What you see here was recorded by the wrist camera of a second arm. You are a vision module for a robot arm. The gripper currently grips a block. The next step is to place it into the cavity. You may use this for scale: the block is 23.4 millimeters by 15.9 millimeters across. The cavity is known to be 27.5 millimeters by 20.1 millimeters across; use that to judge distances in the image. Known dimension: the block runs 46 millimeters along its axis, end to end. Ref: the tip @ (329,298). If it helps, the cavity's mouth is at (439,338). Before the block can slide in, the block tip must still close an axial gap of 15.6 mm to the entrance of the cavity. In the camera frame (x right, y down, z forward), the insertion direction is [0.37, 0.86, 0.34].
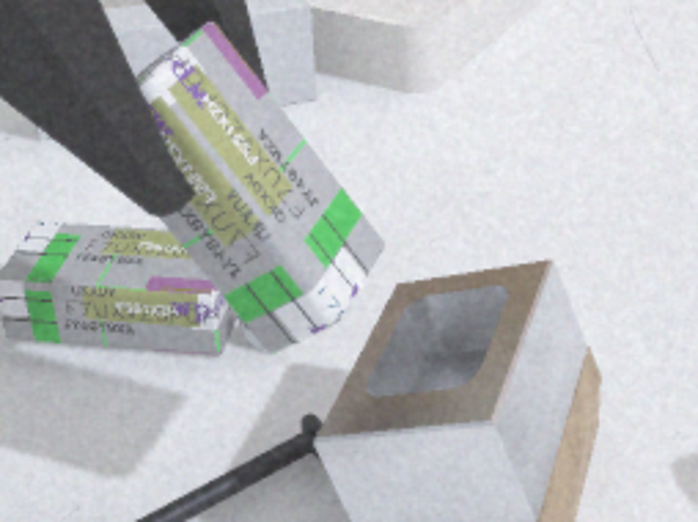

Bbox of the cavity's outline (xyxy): [359, 282, 514, 398]
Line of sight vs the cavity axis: 59.8°
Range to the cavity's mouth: 21.2 cm
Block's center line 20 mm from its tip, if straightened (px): (280,192)

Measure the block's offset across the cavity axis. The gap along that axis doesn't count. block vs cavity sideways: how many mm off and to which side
13.4 mm, left

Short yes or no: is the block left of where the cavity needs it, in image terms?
Yes

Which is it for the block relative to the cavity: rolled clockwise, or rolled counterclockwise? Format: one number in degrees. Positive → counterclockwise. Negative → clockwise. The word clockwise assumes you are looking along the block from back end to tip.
-0.4

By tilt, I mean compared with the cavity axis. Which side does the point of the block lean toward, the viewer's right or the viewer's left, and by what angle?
The viewer's right, 13.1°

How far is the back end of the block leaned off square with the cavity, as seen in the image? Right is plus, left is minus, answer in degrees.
-13.1°
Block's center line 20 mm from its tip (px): (253,201)

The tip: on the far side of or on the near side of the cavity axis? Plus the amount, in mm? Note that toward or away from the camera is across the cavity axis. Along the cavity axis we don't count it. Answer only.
0.9 mm to the near side

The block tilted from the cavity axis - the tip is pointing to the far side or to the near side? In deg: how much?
9.8° to the near side
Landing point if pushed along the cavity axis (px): (366,376)
